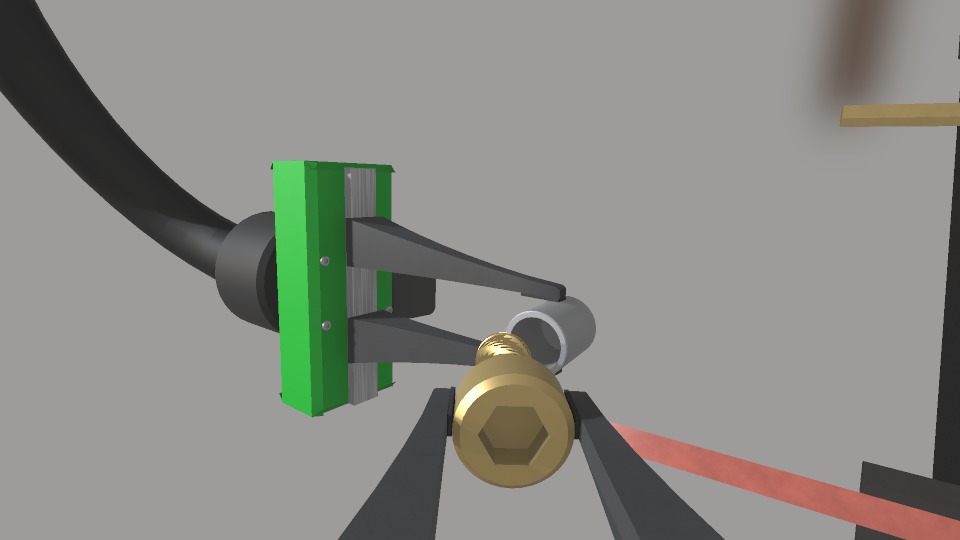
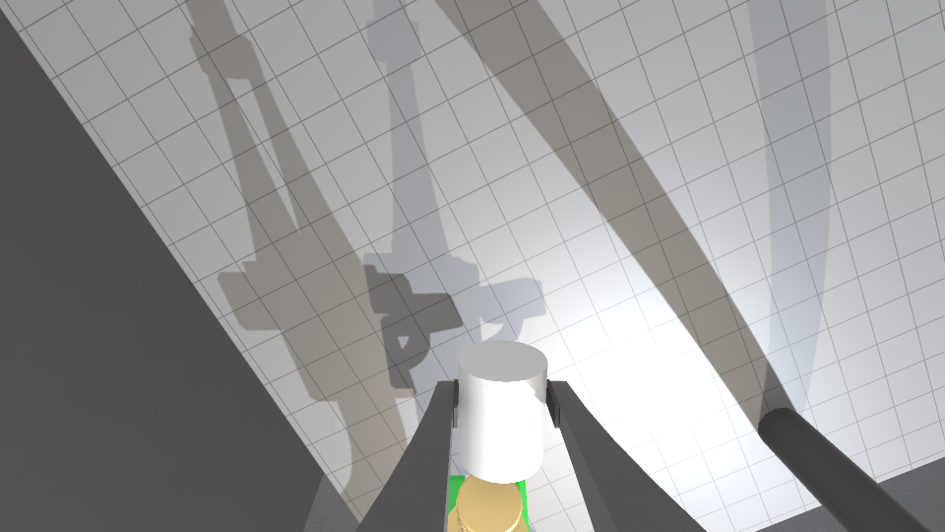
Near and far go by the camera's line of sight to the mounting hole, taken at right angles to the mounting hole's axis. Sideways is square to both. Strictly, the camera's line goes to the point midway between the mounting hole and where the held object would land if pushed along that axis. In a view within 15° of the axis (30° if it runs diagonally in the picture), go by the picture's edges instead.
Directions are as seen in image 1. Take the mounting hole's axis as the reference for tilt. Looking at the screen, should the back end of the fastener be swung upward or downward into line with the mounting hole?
upward
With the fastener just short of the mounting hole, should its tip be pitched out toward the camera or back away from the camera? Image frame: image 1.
Out toward the camera
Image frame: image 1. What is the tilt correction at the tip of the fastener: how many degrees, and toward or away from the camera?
26° toward the camera
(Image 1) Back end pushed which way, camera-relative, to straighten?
Away from the camera.
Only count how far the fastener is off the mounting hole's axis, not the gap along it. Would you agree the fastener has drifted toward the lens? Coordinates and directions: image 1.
No
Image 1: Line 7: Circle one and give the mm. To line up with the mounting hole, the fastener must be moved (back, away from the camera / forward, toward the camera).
Forward, toward the camera, 8.0 mm
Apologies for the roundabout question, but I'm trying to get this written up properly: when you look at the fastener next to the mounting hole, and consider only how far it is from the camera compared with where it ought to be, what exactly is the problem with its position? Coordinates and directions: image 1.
It's too far from the camera
